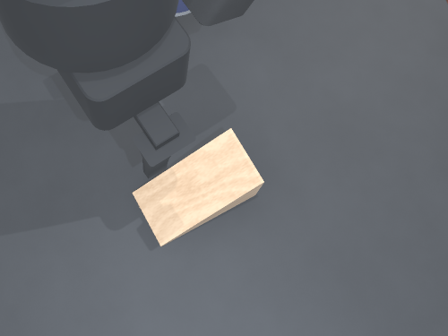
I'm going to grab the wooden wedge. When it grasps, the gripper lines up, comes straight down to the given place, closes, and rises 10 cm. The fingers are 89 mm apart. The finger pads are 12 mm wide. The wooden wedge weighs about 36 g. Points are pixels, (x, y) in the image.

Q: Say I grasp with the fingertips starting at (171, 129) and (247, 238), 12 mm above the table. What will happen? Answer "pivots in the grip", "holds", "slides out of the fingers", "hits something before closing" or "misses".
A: holds
